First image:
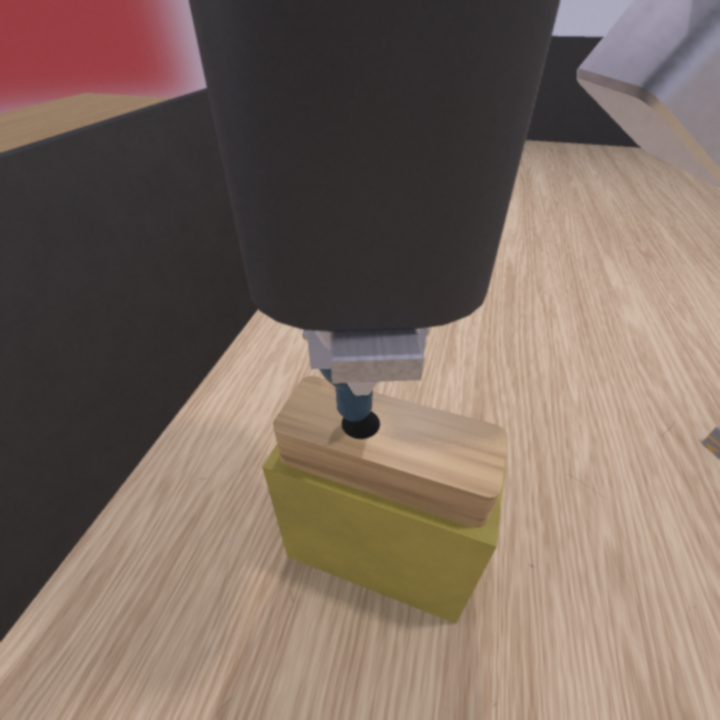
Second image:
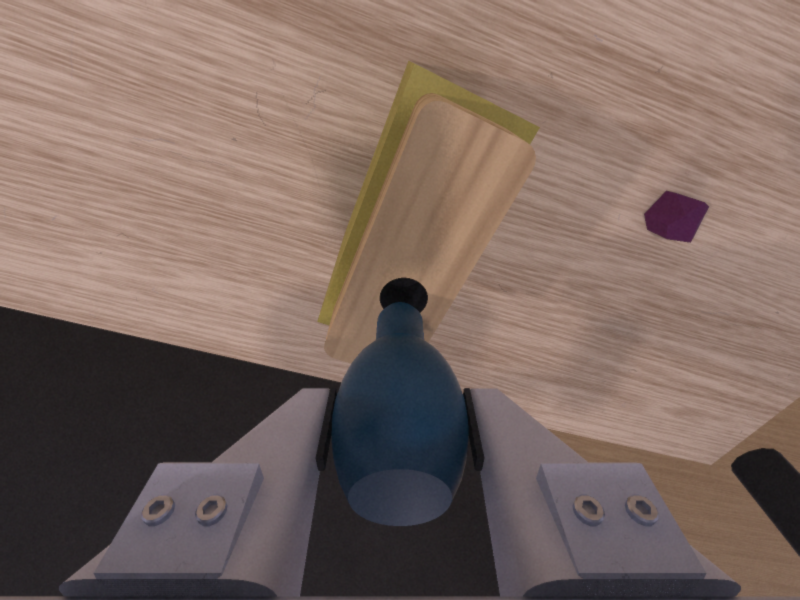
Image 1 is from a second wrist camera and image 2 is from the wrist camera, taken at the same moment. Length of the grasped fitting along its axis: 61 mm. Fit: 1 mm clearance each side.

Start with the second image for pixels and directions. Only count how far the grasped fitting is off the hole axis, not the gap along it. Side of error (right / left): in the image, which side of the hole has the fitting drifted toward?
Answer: Left
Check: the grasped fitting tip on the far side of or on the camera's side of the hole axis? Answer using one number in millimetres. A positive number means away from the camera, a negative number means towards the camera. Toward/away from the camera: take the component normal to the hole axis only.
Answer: +3
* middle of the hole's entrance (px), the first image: [360, 423]
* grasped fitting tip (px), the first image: [354, 410]
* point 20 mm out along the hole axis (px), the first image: [361, 390]
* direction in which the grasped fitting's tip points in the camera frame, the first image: [0.00, 0.75, 0.67]
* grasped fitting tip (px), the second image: [400, 316]
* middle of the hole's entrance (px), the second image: [403, 298]
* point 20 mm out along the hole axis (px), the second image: [404, 335]
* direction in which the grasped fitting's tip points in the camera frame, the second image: [0.00, -0.55, 0.84]
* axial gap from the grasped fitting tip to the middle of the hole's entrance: 7 mm
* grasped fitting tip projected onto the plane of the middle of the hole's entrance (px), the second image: [400, 304]
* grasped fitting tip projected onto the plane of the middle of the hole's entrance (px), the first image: [354, 421]
